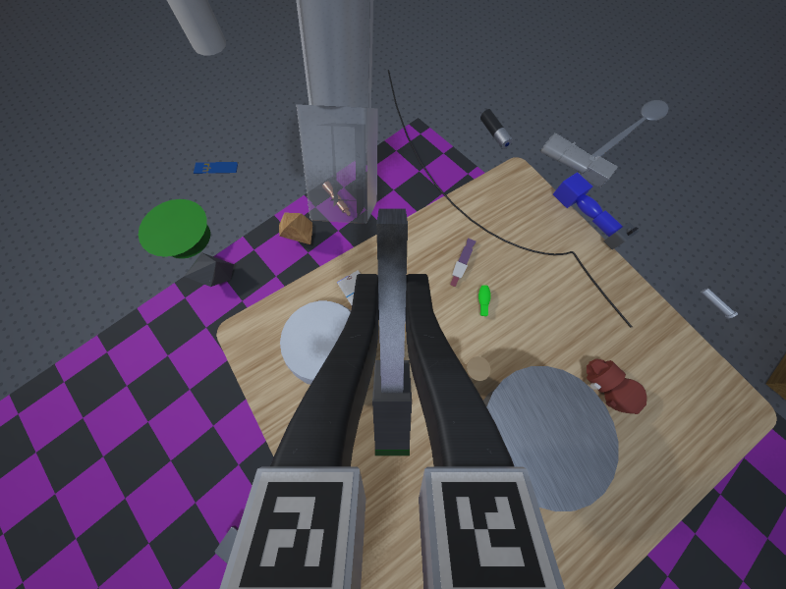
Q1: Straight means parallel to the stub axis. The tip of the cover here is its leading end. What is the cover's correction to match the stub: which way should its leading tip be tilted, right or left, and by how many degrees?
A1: Right, 2.1 degrees

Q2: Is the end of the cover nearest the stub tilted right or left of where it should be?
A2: left

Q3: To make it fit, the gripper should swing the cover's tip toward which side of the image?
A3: Right

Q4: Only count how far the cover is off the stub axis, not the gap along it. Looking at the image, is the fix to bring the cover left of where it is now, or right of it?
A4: The fix is to bring it right.

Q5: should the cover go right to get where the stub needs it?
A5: yes
